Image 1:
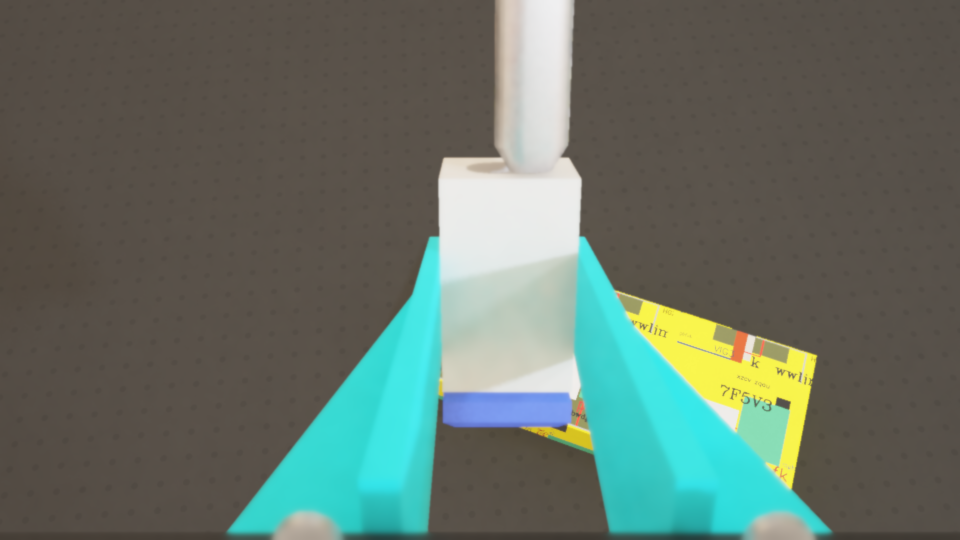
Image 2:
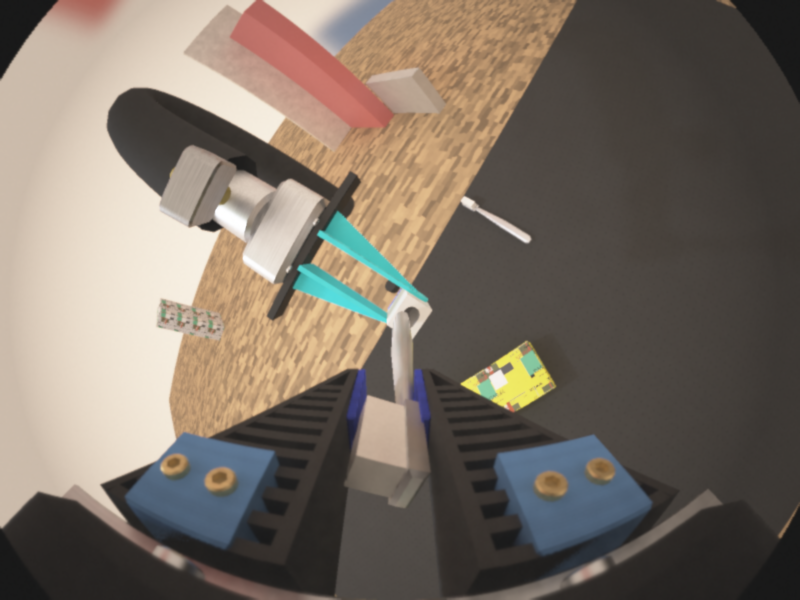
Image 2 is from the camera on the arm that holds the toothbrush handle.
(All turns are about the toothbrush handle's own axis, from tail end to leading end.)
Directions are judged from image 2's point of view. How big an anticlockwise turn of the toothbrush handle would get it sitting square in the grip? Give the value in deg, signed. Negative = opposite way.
19

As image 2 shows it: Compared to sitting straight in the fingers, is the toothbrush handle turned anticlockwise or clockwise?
clockwise

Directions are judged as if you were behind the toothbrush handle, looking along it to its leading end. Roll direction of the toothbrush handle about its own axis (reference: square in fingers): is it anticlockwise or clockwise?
clockwise
